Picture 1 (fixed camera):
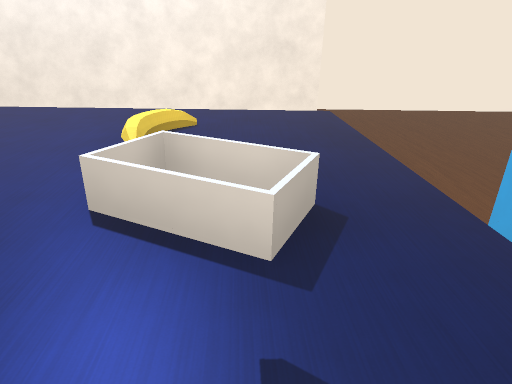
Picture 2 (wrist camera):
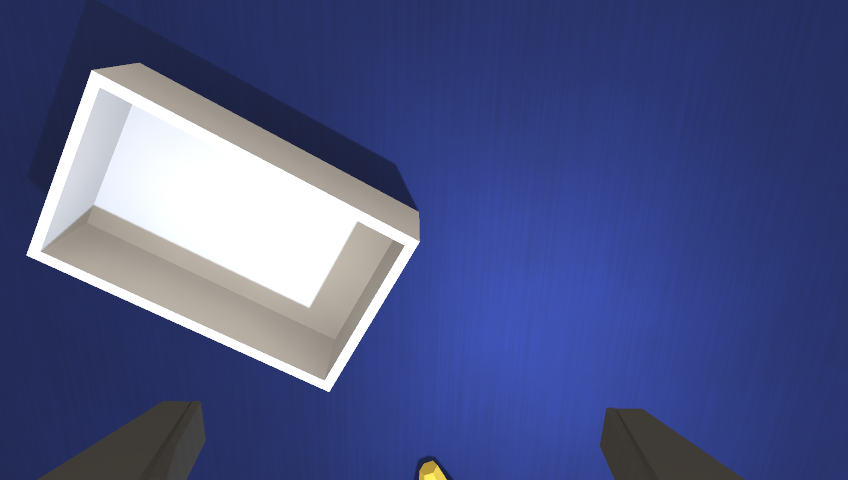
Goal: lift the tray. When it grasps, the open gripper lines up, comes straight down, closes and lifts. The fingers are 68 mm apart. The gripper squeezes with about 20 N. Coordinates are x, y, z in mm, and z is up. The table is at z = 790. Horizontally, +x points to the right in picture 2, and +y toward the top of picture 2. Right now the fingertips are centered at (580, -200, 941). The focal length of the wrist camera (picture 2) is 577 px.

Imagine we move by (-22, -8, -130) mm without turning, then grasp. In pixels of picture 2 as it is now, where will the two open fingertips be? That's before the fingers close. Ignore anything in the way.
(265, 218) and (442, 222)

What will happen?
It's held firmly, and lifts cleanly.
